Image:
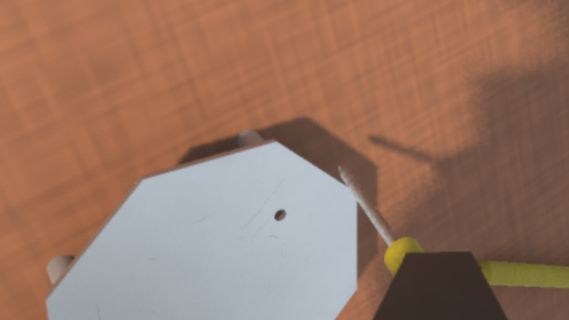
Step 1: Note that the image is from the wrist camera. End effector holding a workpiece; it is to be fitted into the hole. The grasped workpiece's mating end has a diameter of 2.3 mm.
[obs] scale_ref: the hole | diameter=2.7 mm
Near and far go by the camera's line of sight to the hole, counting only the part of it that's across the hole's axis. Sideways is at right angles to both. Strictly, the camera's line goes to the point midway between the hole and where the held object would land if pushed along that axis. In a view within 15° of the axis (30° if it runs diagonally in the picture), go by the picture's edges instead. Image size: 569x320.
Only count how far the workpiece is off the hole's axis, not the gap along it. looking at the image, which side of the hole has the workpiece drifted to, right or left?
right
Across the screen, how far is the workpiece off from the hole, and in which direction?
15.9 mm to the right
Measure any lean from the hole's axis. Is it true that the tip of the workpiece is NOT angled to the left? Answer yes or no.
yes
